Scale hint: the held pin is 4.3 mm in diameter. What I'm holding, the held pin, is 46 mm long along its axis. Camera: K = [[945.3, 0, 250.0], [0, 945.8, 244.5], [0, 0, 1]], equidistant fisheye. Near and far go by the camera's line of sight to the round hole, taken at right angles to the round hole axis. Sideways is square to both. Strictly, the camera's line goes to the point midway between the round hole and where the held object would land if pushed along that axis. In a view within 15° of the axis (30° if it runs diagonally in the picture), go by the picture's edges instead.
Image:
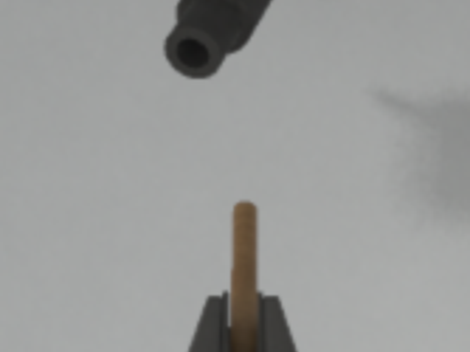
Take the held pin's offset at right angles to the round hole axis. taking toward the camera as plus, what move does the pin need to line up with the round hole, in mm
+21.2 mm
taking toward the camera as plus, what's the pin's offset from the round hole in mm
-21.2 mm
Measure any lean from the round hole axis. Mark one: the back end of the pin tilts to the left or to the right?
right
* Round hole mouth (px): (192, 53)
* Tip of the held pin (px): (245, 210)
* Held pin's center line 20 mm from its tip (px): (244, 294)
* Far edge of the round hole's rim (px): (186, 66)
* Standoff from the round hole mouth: 5.4 mm
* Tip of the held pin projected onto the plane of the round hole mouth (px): (253, 190)
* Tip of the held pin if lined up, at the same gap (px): (181, 70)
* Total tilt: 16°
